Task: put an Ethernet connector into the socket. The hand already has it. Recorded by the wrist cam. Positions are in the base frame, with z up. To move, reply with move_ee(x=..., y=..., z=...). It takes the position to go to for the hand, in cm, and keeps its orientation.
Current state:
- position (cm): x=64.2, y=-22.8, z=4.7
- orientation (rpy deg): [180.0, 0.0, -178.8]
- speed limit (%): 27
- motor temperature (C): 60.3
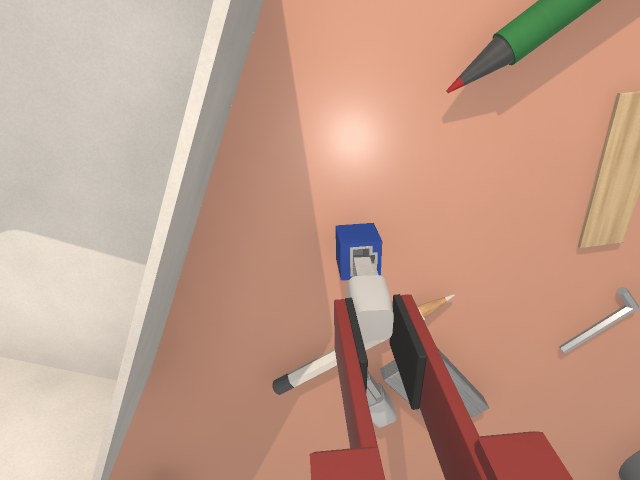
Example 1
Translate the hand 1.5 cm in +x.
move_ee(x=65.7, y=-22.8, z=4.7)

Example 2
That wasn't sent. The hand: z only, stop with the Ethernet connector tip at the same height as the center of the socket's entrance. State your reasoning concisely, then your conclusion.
Now at x=64.2, y=-22.8, z=4.7
Move by x=0.0, y=0.0, z=-0.2
x: 64.2 + 0.0 = 64.2
y: -22.8 + 0.0 = -22.8
z: 4.7 - 0.2 = 4.5
Answer: move_ee(x=64.2, y=-22.8, z=4.5)
